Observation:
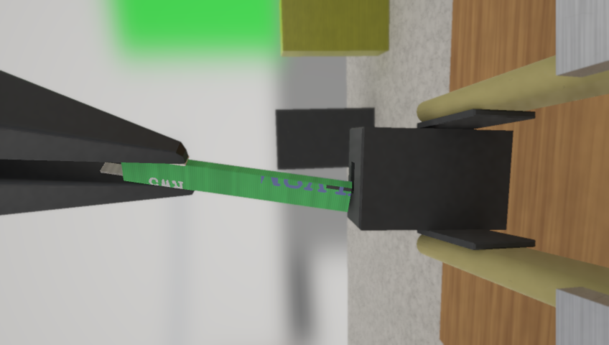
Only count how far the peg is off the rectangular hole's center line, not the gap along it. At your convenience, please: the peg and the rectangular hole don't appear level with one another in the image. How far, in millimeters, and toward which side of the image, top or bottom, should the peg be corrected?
Toward the top, 7 mm

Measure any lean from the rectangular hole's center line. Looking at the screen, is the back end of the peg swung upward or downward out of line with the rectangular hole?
upward

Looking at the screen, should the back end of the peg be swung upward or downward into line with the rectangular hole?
downward

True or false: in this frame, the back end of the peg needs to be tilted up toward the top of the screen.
False

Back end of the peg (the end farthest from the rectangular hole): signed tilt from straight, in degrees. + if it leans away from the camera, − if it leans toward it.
8.8°

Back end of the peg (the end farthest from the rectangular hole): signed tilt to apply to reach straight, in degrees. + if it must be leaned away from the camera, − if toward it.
-8.8°
